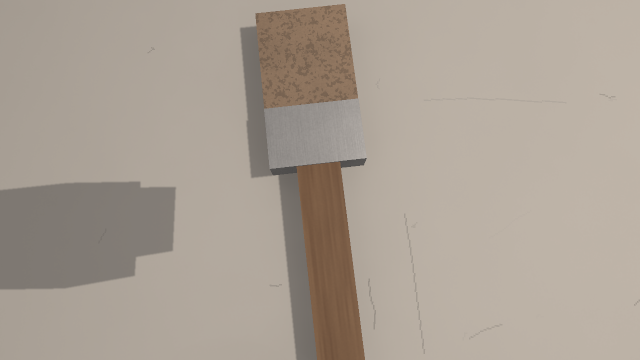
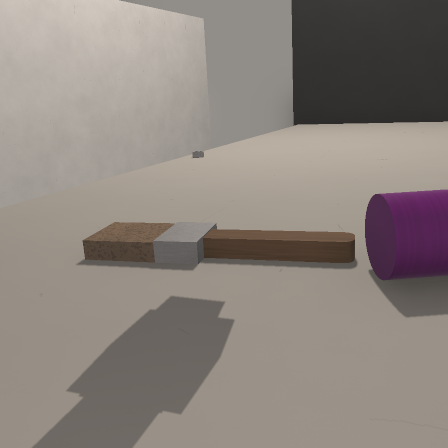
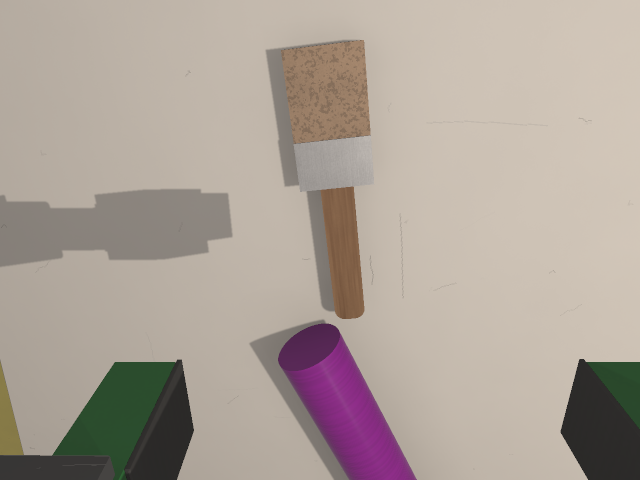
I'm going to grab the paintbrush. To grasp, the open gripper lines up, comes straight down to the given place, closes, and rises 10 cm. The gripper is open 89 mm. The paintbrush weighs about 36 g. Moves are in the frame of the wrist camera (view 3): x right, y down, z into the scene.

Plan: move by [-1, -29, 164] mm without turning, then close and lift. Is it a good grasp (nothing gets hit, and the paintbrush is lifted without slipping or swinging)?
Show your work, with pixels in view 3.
Open fingertips: [265, 254] and [415, 252]
Their height above the table: 3 mm
Way in: clear.
The fingers overlap it by 9 mm from their tips.
Width at the pads: 19 mm
Once gripped, the pads press on it head-on.
Weight: about 36 g
Center of mass: [335, 175], 49 mm horizontally from the middle of where it's gripped
The pads can hold that.
Answer: Yes.
